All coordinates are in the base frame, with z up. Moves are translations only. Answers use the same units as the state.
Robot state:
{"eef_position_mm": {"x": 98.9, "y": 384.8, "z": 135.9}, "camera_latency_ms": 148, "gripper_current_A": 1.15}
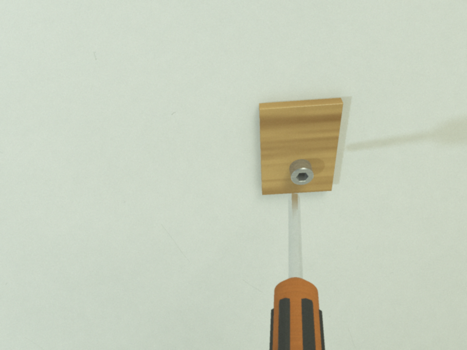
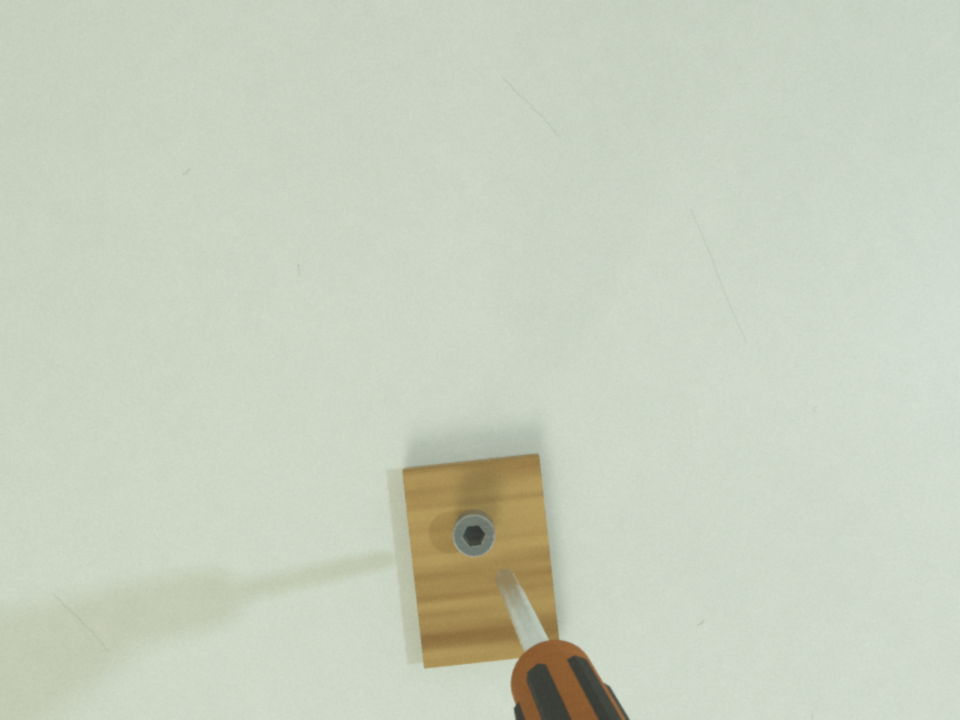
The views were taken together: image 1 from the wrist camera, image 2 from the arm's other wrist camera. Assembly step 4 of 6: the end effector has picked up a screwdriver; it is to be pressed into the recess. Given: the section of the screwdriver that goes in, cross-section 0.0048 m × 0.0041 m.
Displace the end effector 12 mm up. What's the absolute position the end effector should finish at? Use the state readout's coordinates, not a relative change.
{"x": 98.9, "y": 384.8, "z": 147.9}
